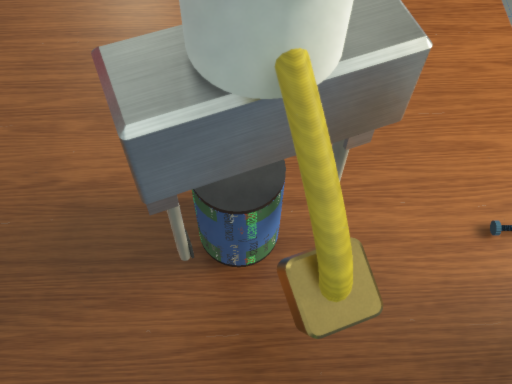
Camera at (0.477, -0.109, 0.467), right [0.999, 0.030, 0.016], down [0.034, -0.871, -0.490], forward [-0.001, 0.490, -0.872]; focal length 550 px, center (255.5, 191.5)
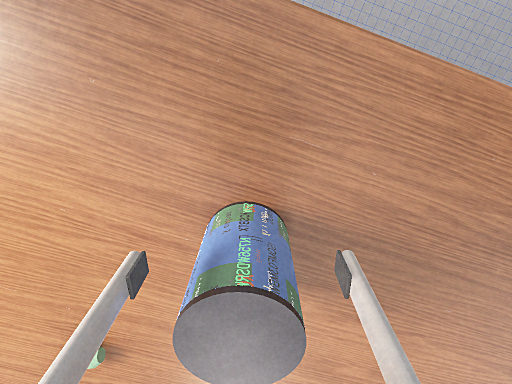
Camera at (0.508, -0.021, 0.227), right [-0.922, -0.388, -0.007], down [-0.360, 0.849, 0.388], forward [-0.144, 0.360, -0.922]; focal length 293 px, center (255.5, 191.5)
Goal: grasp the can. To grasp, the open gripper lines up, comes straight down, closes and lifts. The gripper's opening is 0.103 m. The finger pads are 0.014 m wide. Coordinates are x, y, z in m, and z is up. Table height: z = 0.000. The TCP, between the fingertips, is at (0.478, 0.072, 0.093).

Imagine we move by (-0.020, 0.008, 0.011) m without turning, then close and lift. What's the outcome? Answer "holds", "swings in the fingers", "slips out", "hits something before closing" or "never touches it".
slips out
